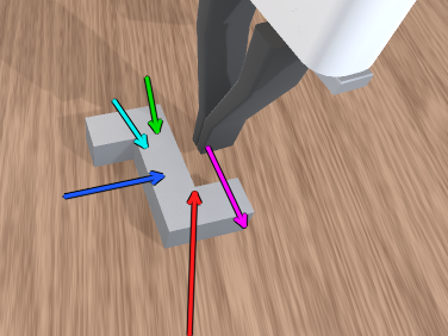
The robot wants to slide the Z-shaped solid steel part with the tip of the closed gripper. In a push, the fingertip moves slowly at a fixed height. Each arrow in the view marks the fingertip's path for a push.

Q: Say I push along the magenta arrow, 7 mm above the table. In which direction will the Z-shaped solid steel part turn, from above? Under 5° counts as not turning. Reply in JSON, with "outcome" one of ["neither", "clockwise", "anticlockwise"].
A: {"outcome": "clockwise"}
